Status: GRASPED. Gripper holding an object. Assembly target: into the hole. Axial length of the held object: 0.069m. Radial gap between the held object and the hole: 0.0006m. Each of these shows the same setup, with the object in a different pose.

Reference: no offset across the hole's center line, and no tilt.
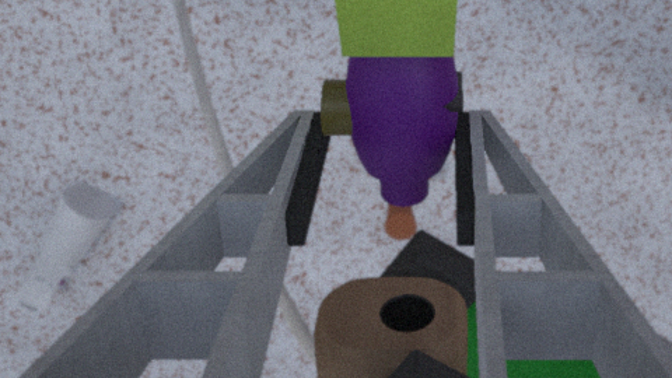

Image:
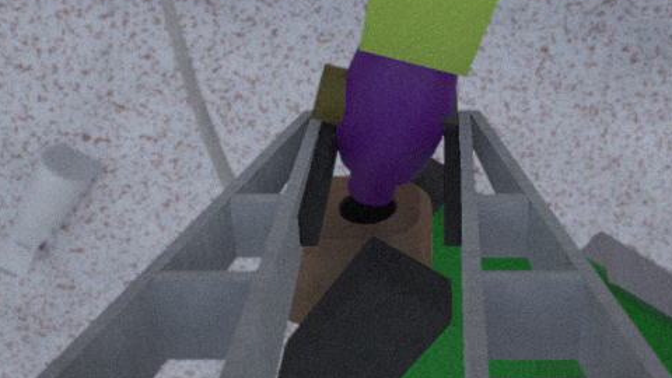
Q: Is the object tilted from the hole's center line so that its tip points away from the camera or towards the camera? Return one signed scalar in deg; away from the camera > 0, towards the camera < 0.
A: 3
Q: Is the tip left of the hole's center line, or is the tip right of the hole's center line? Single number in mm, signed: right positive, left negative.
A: 0.5
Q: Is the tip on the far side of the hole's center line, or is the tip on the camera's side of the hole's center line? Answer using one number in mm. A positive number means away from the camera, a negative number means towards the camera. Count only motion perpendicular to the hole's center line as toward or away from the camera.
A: -0.2

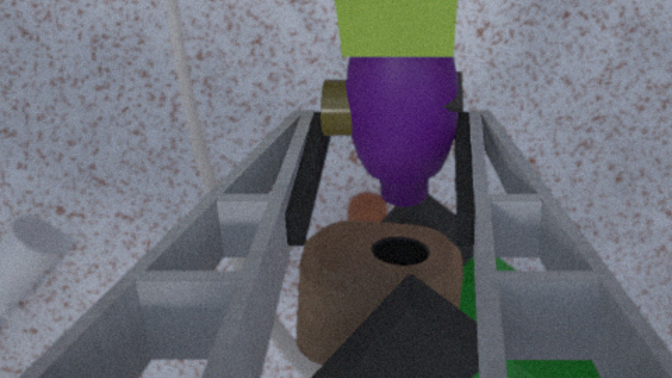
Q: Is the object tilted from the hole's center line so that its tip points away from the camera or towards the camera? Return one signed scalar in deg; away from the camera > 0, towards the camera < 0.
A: 9
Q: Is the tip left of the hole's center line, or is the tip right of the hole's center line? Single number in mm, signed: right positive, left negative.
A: -0.2
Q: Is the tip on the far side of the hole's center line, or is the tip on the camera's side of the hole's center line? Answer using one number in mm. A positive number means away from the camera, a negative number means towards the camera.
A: 0.5

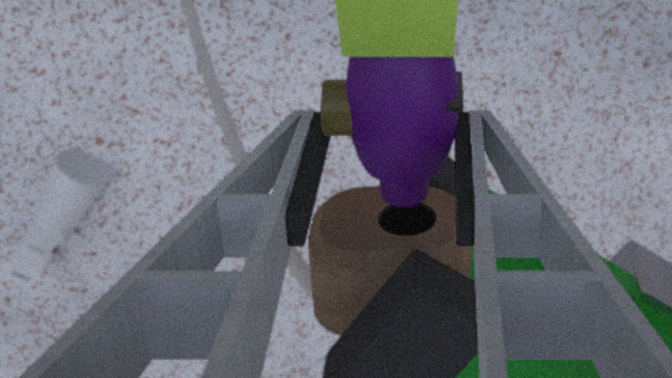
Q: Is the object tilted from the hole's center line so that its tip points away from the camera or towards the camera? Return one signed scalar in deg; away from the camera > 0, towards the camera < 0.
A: 0
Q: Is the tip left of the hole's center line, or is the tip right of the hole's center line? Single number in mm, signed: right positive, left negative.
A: -0.4
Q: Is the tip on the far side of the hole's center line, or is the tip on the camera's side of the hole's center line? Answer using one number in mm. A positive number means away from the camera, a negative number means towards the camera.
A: 0.0

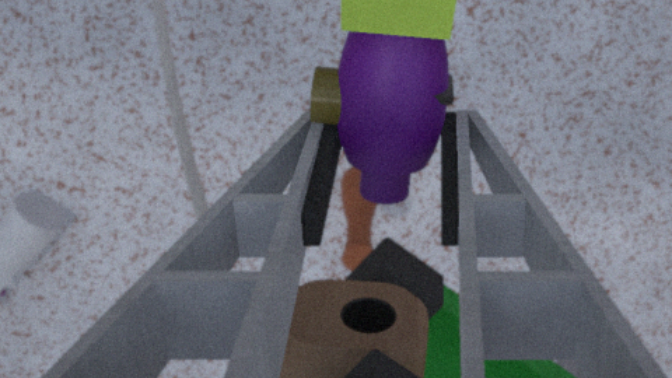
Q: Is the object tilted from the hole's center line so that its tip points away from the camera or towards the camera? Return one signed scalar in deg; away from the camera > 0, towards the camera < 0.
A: -6
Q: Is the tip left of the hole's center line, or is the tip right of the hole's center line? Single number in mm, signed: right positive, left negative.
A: 1.1
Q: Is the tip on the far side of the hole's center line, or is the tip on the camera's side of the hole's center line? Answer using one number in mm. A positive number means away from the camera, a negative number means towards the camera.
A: -2.1

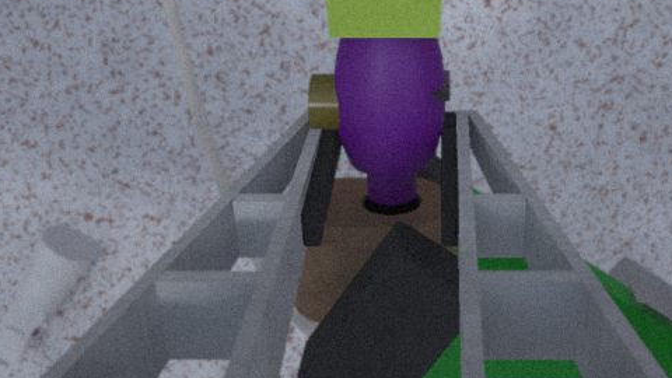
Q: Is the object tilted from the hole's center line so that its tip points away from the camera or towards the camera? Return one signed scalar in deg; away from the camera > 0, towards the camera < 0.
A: 0
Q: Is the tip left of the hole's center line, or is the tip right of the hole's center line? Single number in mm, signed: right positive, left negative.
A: 0.0
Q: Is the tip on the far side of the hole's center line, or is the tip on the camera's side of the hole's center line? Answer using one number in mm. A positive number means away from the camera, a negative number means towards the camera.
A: 0.0
